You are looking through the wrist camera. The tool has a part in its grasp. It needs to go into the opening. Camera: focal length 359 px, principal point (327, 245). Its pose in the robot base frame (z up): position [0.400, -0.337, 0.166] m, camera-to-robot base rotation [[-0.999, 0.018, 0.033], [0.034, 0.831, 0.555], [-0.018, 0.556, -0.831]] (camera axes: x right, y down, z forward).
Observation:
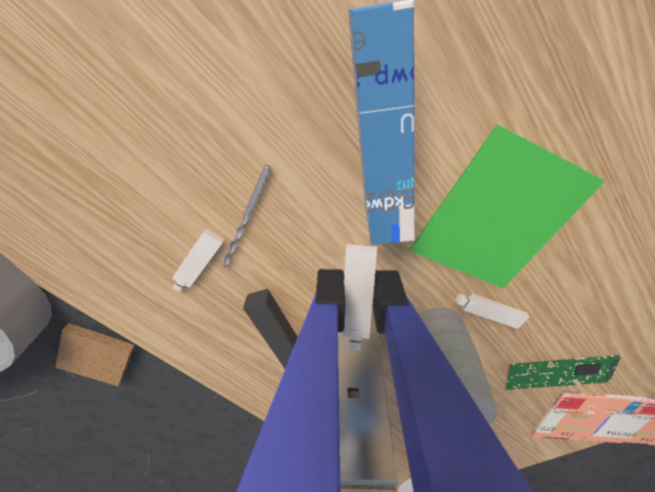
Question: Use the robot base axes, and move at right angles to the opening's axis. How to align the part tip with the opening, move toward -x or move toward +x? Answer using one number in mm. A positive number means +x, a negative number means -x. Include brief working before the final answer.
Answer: Move to the right ≈ 0.9 mm, along [-0.99, 0.06, 0.13]
Move further from the camera ≈ -0.5 mm, along [-0.13, 0.01, -0.99]
x: 0.9 × -0.99 + -0.5 × -0.13 = -0.8 mm
Final answer: -0.8
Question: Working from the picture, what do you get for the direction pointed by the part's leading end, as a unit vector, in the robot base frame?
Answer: [0.04, 0.99, 0.12]
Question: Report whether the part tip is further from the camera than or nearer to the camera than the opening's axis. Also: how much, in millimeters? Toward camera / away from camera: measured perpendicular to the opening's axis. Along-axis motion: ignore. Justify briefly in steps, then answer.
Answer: Leading end at (355, 346), opening at (353, 392)
Gap along the axis ≈ 26.0 mm
Pushed straight in, it lands at (350, 391)
Its miss has a component of 1.1 px further from the camera
Scale that way ≈ 2.27 px/mm
Offset = 1.1 / 2.27 = 0.5 mm
Final answer: further, 0.5 mm
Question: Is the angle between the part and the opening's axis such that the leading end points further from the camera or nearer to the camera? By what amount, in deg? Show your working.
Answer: If it were straight, the part would be seen about 41° from end-on
It's seen about 48° from end-on
Its rear end leans 48 - 41 = 7° further from the camera, so its leading end points nearer to the camera
Final answer: nearer, 7°
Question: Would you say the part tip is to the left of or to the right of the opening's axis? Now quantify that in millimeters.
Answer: left, 0.9 mm
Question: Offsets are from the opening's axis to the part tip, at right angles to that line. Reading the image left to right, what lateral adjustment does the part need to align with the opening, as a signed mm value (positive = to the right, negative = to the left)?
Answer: +0.9 mm
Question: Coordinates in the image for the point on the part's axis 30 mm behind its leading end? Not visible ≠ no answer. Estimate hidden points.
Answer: (359, 273)
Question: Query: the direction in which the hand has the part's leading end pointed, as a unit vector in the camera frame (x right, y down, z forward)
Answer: [-0.01, 0.89, 0.45]
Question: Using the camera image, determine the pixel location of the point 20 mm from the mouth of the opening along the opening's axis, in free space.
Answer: (356, 359)
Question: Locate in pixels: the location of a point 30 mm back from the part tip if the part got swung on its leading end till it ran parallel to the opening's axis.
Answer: (361, 279)
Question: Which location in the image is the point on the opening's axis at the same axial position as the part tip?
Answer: (357, 347)
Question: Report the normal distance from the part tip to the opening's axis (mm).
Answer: 1.0 mm
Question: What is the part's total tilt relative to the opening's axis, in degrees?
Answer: 7°
